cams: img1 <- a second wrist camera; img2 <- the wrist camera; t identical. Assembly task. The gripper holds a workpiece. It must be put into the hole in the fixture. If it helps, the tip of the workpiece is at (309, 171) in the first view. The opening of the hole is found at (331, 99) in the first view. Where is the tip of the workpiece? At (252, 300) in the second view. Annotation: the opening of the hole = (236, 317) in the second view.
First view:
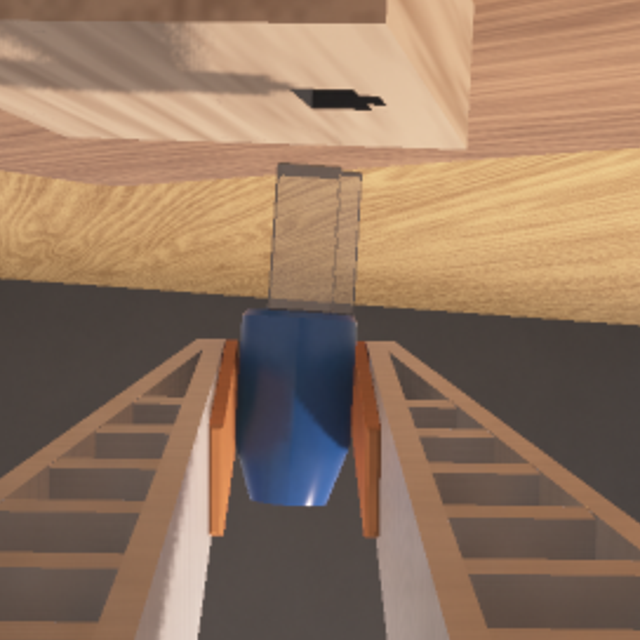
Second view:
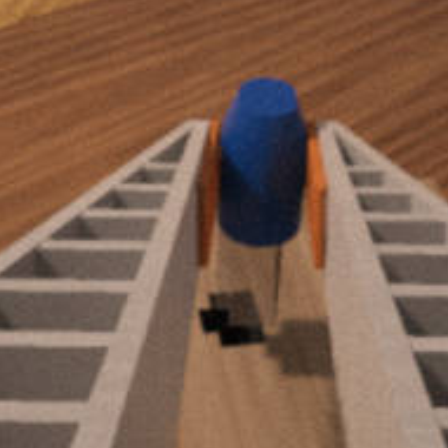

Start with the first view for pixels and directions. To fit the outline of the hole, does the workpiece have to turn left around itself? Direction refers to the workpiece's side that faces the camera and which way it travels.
yes
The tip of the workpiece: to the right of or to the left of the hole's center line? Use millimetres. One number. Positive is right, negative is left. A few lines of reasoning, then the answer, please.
Tip at (309, 171), hole at (331, 99)
Gap along the axis ≈ 9.0 mm
Pushed straight in, it lands at (314, 87)
Its miss has a component of 17.8 px left
Scale that way ≈ 9.18 px/mm
Offset = 17.8 / 9.18 = 1.9 mm
Answer: -1.9
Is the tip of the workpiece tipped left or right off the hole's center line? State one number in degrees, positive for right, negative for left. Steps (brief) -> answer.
Tip at (309, 171)
30 mm back along its center line: (290, 460)
If it were straight, that would be at (290, 460)
The difference has a component of 0.0 px right
At about 9.74 px/mm, that's 0.0 / 9.74 = 0.0 mm
Its rear end leans asin(0.0 / 30) = 0° that way
Answer: 0
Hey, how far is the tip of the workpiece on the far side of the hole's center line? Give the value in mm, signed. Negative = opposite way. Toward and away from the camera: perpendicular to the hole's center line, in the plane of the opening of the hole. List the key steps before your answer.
The first view: tip at (309, 171), hole at (331, 99)
The second view: tip at (252, 300), hole at (236, 317)
Let g be the gap along the axis, d the offset away from the first view's camera, and s the offset to the right in the first view
s ≈ -1.9 mm
In the first view it looks 7.7 mm out along the axis: 0.98 g + 0.18 d = 7.7
In the second view it looks 2.6 mm out along the axis: 0.76 g + 0.65 d - 0.02 s = 2.6
Solving: g = 9.1 mm, d = -6.7 mm
Answer: -6.7
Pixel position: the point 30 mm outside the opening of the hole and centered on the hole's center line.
(314, 371)
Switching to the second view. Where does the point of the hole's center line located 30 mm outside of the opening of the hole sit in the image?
(248, 152)
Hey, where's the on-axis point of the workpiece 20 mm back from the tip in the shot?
(261, 184)
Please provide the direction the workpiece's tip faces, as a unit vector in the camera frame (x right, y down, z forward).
[-0.06, 0.92, 0.38]
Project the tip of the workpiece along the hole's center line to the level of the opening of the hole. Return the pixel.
(248, 348)
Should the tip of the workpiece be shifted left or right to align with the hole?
left
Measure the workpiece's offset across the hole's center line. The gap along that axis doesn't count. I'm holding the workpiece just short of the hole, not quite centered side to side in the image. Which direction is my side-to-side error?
Rightward.
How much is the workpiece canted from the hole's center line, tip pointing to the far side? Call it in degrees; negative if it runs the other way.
0
